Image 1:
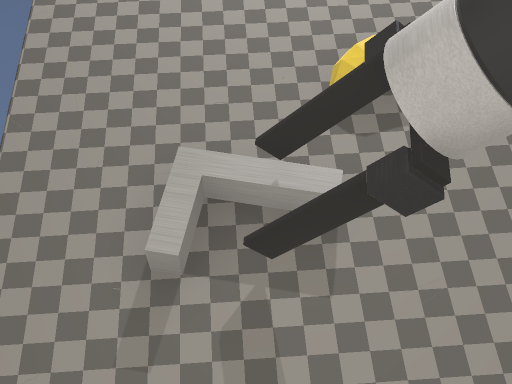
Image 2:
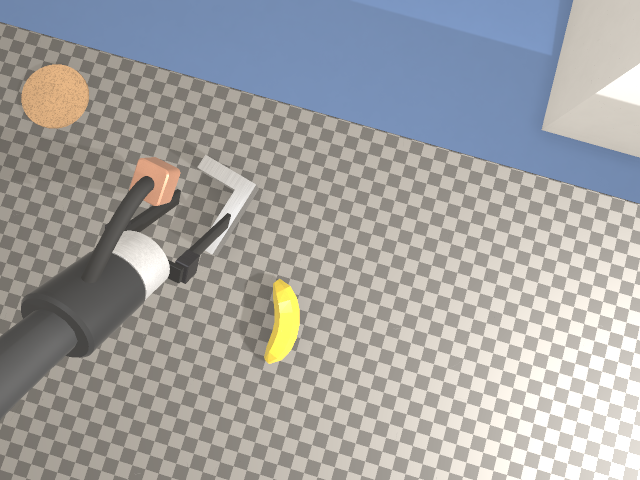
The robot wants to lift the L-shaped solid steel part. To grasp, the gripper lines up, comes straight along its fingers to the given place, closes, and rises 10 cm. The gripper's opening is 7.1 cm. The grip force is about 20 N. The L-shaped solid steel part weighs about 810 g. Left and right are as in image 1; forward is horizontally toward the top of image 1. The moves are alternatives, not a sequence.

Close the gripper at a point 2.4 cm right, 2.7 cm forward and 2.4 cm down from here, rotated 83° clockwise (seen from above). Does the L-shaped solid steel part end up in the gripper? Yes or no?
No

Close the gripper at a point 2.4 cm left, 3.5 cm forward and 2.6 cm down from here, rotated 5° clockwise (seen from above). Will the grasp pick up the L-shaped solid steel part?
Yes

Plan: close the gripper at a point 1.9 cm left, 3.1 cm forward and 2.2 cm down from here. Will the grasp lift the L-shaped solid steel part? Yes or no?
Yes

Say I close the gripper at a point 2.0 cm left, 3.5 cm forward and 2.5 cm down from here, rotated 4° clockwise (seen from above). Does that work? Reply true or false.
true

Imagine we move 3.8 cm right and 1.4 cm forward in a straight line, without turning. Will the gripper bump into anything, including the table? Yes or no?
No

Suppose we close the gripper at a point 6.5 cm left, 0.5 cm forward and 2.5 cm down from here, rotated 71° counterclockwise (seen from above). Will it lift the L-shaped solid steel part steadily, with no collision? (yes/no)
yes

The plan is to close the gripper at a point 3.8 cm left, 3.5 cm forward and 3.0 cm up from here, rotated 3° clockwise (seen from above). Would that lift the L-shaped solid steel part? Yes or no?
No

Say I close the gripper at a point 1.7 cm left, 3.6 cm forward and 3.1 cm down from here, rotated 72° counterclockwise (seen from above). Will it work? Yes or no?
No

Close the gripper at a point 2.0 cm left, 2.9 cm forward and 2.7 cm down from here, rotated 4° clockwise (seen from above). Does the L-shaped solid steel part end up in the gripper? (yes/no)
yes
